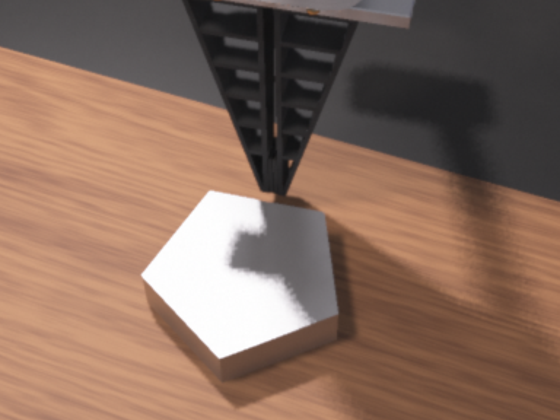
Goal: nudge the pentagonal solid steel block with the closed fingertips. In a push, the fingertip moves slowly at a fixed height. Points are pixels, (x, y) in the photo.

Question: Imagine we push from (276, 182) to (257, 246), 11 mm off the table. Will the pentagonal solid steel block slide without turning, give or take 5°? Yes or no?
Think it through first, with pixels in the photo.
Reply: In the photo, it goes mostly down.
The center of mass is at (247, 281).
The push's line passes through the center of mass.
Pushing down, through the center of mass, slides it with almost no turn.
Answer: Yes
